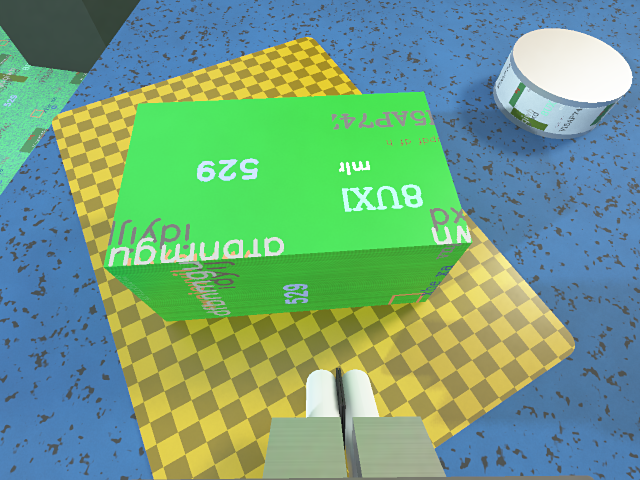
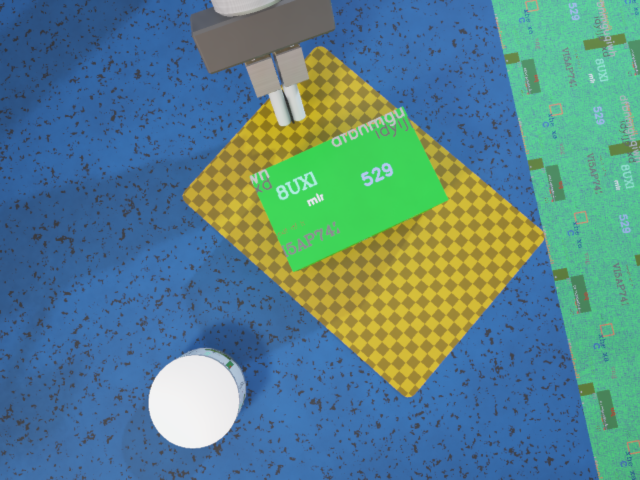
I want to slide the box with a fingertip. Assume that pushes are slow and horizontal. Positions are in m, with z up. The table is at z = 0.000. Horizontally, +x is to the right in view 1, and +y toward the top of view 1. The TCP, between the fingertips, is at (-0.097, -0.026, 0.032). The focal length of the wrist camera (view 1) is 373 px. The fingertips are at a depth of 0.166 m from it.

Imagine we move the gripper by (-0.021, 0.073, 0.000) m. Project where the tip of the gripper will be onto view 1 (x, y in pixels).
(296, 245)

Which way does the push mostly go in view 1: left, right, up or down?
up

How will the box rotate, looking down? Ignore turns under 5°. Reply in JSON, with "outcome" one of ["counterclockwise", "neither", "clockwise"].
{"outcome": "neither"}
